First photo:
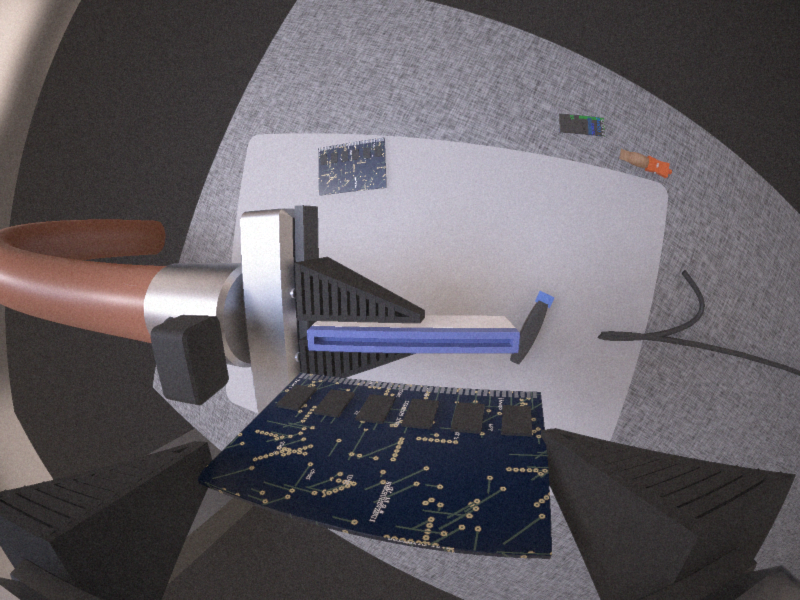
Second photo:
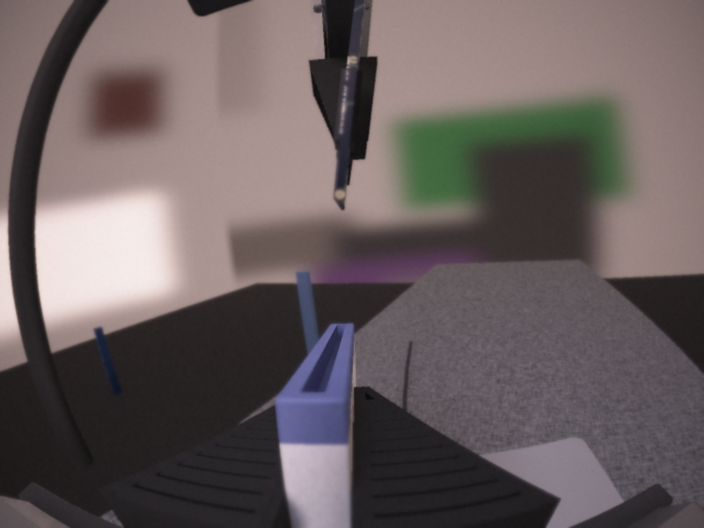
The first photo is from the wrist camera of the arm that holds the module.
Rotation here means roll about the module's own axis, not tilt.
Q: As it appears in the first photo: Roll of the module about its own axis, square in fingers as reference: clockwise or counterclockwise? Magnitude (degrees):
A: 2° counterclockwise

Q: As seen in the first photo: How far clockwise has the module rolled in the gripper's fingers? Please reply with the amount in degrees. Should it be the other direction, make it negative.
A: -2

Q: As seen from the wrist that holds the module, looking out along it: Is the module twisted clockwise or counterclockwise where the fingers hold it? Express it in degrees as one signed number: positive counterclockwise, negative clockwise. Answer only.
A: 2

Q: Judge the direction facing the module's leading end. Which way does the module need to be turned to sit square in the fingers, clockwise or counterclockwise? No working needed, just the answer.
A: Counterclockwise
